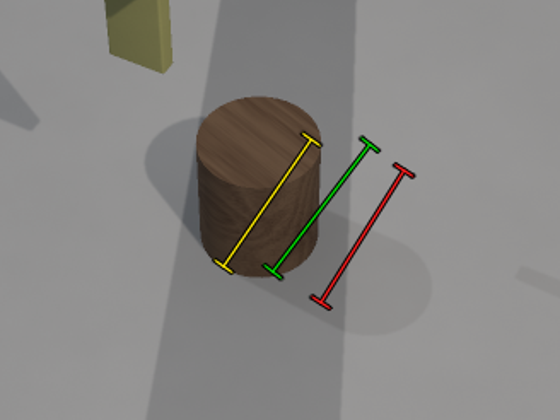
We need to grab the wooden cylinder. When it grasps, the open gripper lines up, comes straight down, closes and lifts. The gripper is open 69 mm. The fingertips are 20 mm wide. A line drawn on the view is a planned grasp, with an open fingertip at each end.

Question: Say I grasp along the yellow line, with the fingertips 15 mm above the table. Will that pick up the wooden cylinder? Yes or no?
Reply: Yes
